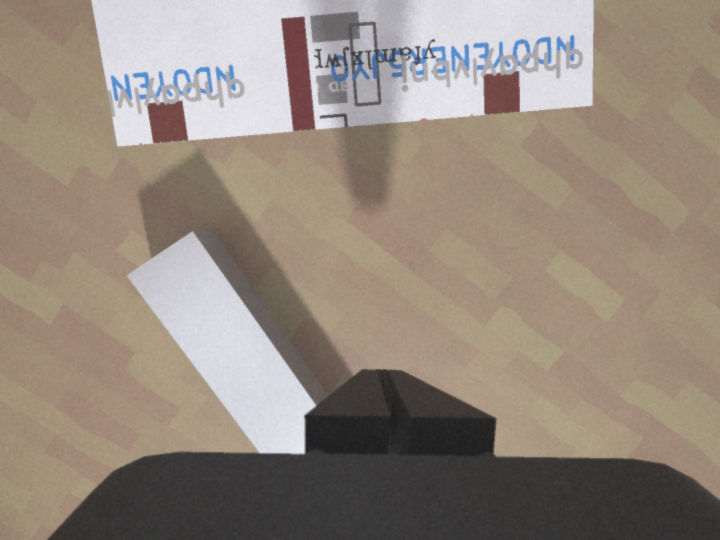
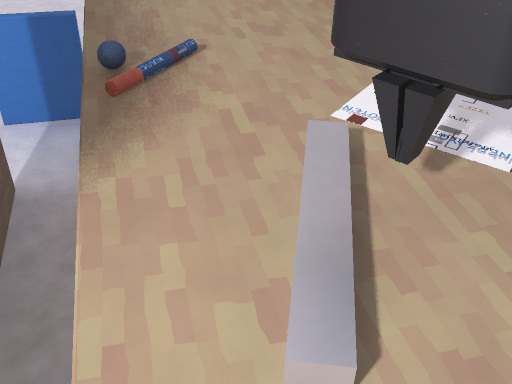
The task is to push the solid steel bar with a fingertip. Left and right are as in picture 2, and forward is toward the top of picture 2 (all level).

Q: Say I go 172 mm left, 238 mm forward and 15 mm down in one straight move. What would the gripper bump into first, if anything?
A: Nothing
